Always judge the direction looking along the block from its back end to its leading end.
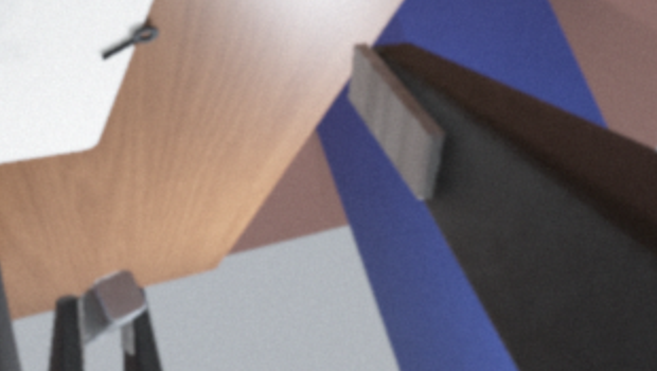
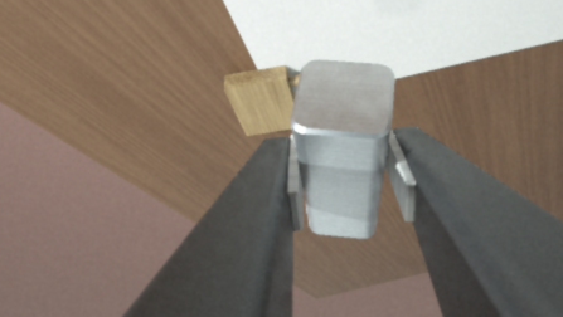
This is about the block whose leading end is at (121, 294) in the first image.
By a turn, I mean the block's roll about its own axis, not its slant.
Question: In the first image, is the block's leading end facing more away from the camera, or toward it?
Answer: toward
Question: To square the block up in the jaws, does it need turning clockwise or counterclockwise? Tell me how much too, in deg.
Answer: counterclockwise, 12°
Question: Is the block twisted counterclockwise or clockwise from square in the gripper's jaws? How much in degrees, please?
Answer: clockwise, 12°
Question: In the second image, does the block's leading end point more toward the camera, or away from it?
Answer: away
